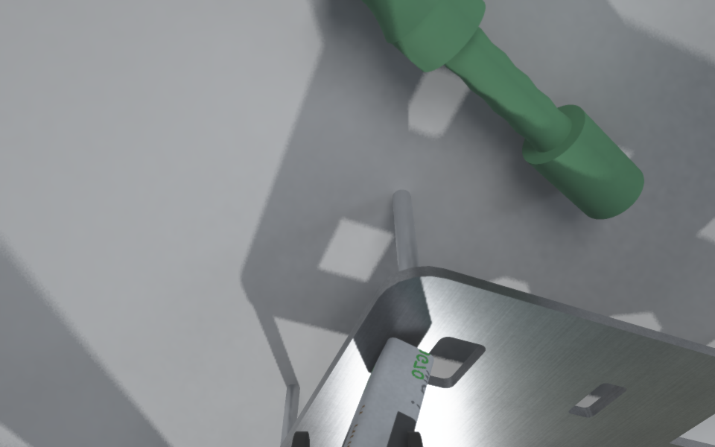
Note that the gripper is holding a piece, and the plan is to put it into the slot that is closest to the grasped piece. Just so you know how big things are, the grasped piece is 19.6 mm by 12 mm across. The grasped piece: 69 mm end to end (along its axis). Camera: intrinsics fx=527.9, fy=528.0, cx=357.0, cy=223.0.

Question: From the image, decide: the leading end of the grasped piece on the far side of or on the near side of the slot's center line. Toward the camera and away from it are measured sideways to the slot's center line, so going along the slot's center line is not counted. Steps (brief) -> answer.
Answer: Tip at [400, 367], slot at [446, 364]
Gap along the axis ≈ 2.1 mm
Pushed straight in, it lands at [399, 360]
Its miss has a component of 7.3 px to the near side
Scale that way ≈ 2.33 px/mm
Offset = 7.3 / 2.33 = 3.1 mm
Answer: near side
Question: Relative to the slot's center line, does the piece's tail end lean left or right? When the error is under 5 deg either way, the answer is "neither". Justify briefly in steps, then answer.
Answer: Tip at [400, 367]
20 mm back along its center line: [378, 434]
If it were straight, that would be at [406, 445]
The difference has a component of 26.3 px left
At about 4.53 px/mm, that's 26.3 / 4.53 = 5.8 mm
Its tail end leans asin(5.8 / 20) = 17° that way, so its tip points right
Answer: left
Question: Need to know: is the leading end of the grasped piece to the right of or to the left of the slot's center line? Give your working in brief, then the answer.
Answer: Tip at [400, 367], slot at [446, 364]
Gap along the axis ≈ 2.1 mm
Pushed straight in, it lands at [399, 360]
Its miss has a component of 46.2 px left
Scale that way ≈ 3.96 px/mm
Offset = 46.2 / 3.96 = 11.7 mm
Answer: left
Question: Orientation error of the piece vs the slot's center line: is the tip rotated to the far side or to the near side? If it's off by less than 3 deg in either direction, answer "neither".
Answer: far side
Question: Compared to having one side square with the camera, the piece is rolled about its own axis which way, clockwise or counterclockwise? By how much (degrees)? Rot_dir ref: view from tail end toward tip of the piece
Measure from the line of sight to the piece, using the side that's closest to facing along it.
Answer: clockwise, 7 deg
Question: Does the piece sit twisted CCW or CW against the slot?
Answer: It sits twisted 6° CCW.
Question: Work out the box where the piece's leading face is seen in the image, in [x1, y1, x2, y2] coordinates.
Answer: [370, 336, 433, 397]
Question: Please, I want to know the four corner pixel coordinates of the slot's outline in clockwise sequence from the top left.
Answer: [443, 334], [489, 346], [450, 390], [407, 379]
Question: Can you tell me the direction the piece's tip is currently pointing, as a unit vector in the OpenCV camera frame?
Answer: [0.31, -0.52, 0.80]
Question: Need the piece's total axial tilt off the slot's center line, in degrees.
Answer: 19 deg
